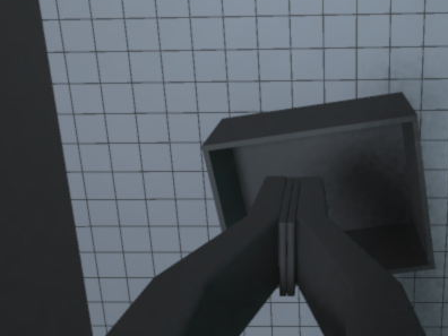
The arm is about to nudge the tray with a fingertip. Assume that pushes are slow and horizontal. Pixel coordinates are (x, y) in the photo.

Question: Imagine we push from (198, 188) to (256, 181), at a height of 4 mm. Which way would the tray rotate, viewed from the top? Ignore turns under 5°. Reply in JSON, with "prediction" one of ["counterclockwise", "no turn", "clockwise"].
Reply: {"prediction": "no turn"}

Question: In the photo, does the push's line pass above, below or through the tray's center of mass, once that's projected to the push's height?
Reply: Through it

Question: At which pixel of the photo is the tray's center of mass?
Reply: (322, 184)
